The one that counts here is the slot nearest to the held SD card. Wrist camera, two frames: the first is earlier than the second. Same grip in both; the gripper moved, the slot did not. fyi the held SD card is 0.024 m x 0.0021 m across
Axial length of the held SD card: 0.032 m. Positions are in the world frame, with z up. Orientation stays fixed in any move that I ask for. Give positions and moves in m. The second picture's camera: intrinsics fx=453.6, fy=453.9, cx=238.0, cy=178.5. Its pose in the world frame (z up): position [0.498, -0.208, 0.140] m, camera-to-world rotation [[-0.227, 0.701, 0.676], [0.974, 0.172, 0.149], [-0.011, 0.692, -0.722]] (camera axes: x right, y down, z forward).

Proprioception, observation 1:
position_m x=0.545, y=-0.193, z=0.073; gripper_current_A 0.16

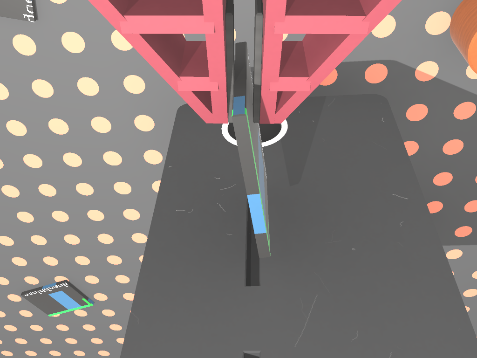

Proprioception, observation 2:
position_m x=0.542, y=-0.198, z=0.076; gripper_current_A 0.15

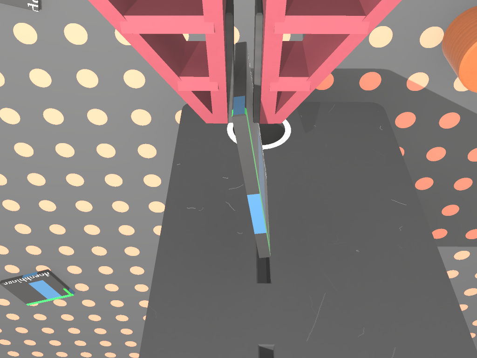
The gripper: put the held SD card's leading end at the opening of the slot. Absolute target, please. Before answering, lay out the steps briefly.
Now at x=0.542, y=-0.198, z=0.076
Move by x=0.007, y=0.002, z=0.000
x: 0.542 + 0.007 = 0.549
y: -0.198 + 0.002 = -0.196
z: 0.076 + 0.000 = 0.076
Final answer: x=0.549, y=-0.196, z=0.076
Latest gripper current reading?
0.15 A
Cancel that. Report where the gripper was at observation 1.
x=0.545, y=-0.193, z=0.073
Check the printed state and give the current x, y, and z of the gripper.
x=0.542, y=-0.198, z=0.076
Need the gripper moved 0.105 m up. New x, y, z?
x=0.542, y=-0.198, z=0.181
